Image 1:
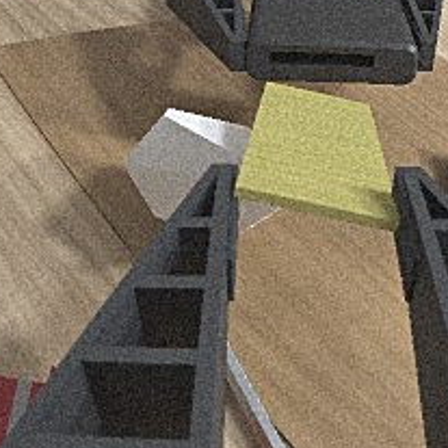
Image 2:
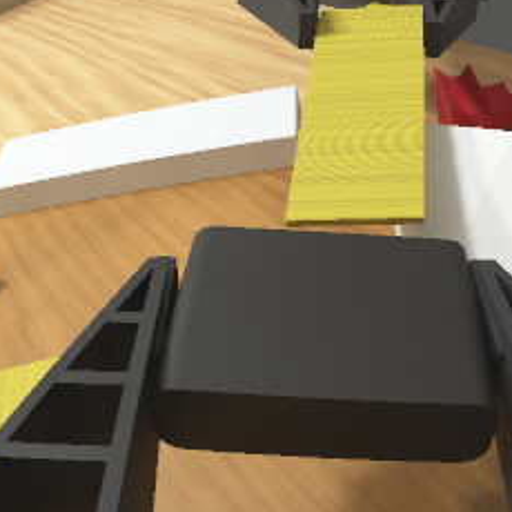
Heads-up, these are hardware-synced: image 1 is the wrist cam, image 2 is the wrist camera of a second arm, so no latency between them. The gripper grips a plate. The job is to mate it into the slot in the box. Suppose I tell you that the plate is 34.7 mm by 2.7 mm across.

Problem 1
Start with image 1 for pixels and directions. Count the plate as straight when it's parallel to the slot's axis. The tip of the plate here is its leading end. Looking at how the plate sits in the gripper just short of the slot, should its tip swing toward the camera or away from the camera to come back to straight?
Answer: Its tip should swing 16.0° toward the camera.
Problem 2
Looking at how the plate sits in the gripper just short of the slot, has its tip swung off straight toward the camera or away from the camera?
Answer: Its tip has swung 16.0° away from the camera.
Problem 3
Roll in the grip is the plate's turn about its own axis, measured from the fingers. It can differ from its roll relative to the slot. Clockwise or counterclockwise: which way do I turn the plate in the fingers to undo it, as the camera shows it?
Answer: counterclockwise
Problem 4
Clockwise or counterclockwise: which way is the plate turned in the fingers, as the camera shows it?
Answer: clockwise
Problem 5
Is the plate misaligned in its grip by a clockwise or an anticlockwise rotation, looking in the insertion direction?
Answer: Clockwise
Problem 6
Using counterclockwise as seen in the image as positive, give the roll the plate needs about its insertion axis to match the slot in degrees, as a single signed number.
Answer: 10.4
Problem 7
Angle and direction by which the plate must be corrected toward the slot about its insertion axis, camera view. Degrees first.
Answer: 10.4° counterclockwise
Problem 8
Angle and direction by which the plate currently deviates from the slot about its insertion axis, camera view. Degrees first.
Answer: 10.4° clockwise
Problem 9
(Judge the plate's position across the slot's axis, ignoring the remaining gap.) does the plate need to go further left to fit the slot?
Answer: no
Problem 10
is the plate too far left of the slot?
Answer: yes
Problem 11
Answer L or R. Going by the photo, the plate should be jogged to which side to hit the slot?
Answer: R
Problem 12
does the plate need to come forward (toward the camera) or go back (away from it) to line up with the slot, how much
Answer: forward, 4 mm
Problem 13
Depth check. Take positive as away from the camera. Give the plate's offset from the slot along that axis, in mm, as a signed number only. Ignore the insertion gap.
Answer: +4
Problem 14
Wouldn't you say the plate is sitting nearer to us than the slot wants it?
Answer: No
